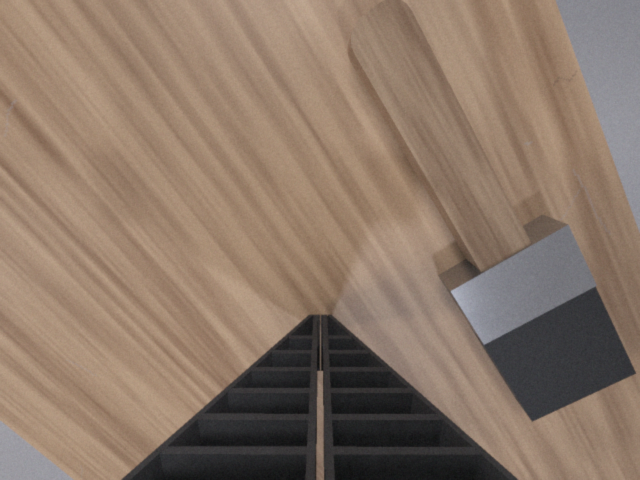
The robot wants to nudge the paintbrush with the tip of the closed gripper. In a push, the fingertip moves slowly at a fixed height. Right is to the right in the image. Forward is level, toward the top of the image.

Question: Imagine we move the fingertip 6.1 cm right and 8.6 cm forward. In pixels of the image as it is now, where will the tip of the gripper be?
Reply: (523, 77)

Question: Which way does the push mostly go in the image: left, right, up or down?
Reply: up

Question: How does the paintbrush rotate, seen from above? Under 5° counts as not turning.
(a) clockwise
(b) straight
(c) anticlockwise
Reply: a

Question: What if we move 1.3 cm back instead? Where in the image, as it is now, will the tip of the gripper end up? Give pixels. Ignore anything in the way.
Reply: (320, 353)
